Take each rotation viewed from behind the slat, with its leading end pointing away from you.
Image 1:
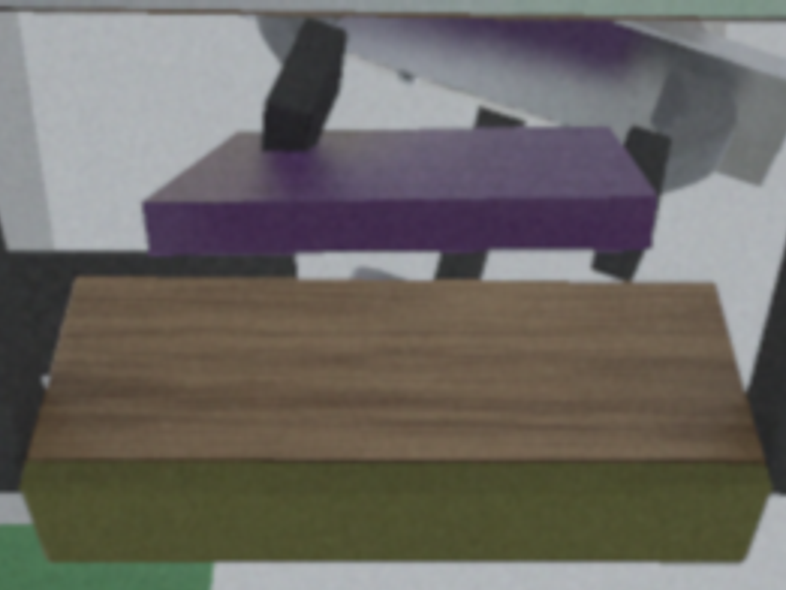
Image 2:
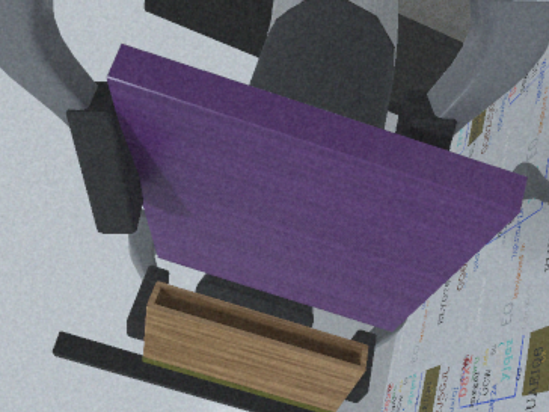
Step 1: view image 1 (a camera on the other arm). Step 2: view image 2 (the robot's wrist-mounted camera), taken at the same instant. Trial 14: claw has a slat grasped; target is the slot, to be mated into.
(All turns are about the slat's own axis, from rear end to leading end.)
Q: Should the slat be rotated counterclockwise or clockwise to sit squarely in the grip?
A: Counterclockwise
